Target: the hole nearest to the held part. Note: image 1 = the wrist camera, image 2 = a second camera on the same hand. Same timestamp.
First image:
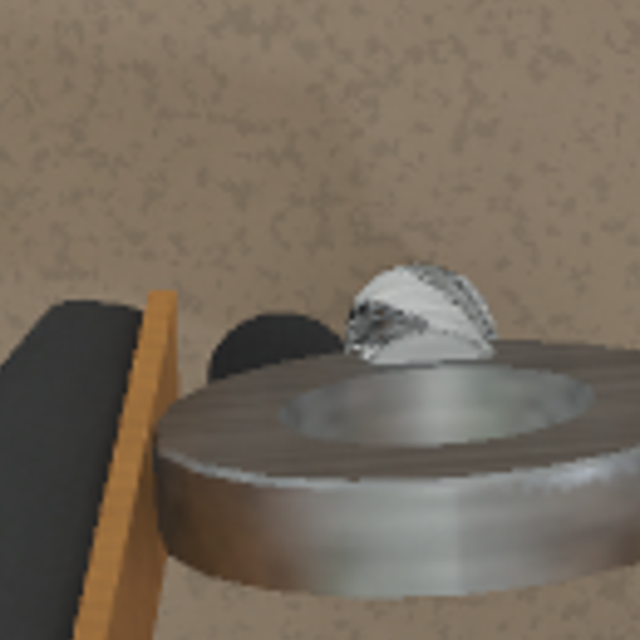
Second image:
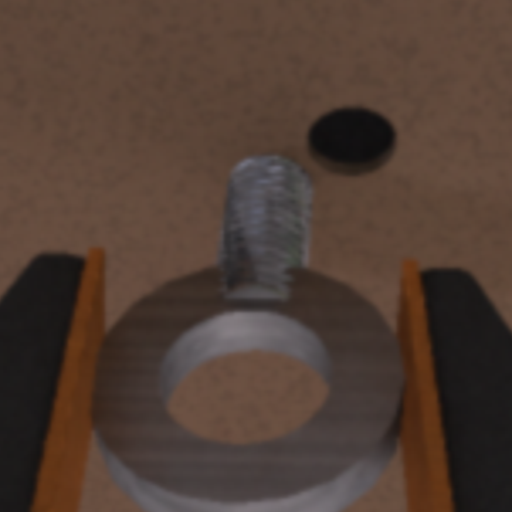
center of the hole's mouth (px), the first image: (282, 387)
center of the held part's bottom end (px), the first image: (418, 334)
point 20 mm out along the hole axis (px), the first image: (256, 493)
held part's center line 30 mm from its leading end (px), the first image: (446, 487)
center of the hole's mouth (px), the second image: (351, 141)
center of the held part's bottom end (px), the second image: (270, 184)
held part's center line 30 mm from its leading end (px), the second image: (242, 443)
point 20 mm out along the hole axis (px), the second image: (355, 300)
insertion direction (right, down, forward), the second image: [0.01, -0.75, 0.66]
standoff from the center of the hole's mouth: 2.1 mm
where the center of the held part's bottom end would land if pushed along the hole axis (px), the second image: (271, 169)
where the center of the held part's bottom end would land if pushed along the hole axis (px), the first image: (419, 325)

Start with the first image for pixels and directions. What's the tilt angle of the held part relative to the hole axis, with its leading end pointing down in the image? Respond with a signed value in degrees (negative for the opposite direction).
0.9

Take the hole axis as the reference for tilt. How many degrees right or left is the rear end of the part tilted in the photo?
3.2° right.

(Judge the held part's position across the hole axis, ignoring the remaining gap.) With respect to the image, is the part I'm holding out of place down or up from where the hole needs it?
up

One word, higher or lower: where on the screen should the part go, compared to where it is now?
lower
